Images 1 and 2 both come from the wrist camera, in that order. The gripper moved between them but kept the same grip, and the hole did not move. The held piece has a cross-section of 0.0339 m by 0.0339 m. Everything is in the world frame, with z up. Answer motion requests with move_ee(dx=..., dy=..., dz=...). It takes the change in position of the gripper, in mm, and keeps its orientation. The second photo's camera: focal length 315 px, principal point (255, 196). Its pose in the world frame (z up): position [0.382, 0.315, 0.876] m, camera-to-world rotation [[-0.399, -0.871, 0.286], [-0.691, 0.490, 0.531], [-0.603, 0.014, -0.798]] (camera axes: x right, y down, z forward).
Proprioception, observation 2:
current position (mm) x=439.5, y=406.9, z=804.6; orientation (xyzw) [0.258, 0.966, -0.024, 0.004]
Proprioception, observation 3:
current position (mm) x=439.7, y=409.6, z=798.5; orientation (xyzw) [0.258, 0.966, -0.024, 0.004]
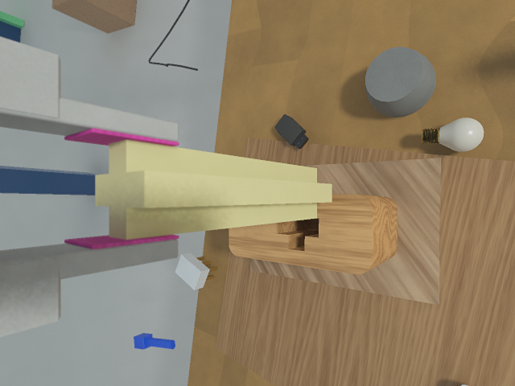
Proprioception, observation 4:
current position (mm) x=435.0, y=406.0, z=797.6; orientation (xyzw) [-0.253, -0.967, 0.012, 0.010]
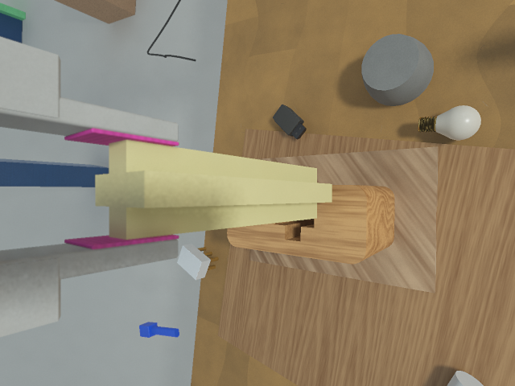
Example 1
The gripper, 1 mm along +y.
move_ee(dx=0.0, dy=1.0, dz=0.0)
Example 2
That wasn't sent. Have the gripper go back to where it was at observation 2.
move_ee(dx=4.5, dy=0.9, dz=7.0)
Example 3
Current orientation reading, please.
[-0.253, -0.967, 0.012, 0.010]
